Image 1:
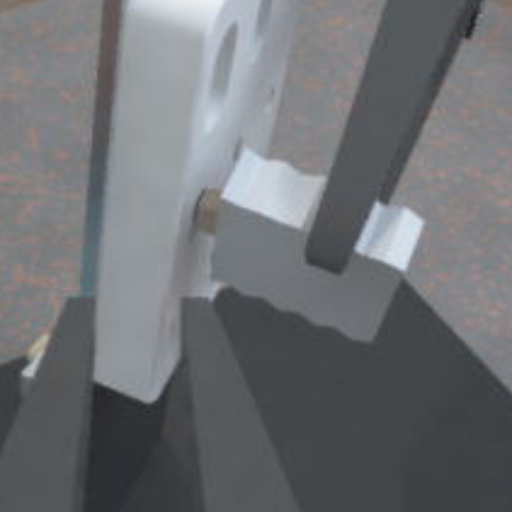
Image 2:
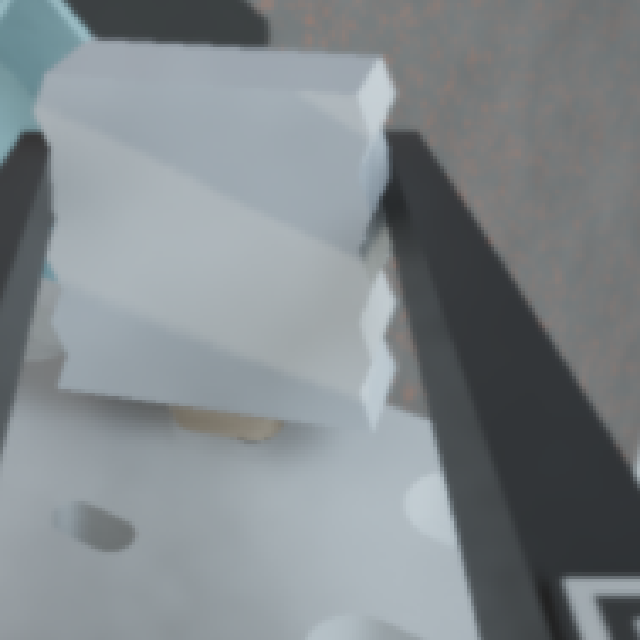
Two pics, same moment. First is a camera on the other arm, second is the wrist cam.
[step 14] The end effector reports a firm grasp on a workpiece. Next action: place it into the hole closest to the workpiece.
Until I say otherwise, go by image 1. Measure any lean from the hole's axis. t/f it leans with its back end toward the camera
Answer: false
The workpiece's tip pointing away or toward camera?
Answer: toward
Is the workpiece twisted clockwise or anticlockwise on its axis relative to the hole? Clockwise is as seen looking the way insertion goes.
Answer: anticlockwise
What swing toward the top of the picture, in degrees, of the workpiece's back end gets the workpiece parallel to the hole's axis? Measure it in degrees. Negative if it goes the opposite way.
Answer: 2
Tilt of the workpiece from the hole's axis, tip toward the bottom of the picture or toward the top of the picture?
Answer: up
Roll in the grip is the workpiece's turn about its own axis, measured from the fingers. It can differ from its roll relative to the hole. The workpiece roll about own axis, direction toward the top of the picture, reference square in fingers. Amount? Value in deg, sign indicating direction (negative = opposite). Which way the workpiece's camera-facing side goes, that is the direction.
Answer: 17
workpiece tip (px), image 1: [202, 207]
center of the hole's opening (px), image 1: [196, 216]
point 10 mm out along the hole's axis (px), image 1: [236, 231]
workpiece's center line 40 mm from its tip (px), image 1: [362, 271]
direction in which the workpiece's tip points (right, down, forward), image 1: [-0.91, -0.37, 0.21]
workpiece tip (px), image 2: [228, 420]
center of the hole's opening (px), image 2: [226, 412]
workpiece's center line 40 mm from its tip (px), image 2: [216, 129]
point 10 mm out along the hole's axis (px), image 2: [226, 345]
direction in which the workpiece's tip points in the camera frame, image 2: [0.04, 0.96, 0.29]
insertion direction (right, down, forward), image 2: [0.00, 0.95, 0.31]
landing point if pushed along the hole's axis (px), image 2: [228, 423]
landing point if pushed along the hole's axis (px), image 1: [200, 207]
